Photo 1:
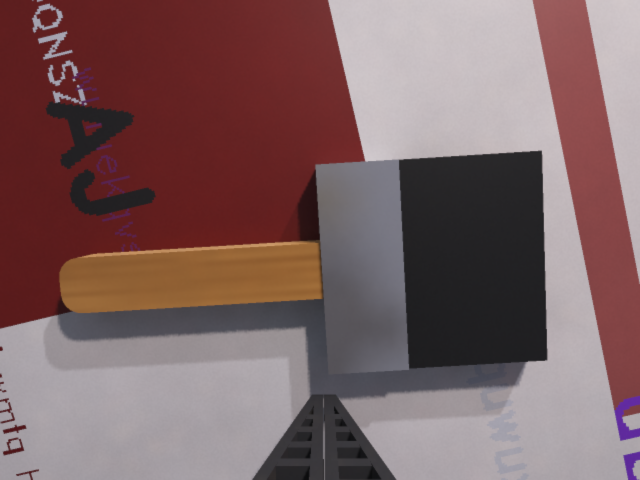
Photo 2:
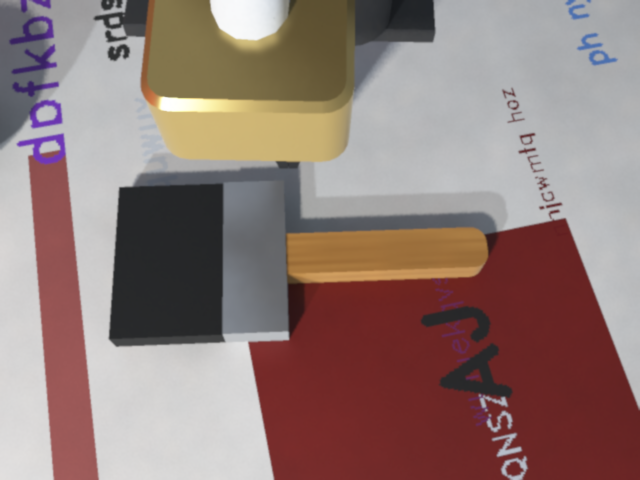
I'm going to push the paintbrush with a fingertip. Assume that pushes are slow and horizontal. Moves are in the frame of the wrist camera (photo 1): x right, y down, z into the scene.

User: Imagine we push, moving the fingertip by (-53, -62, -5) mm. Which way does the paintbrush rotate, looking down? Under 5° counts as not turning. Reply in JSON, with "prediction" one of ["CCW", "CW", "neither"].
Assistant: {"prediction": "CW"}
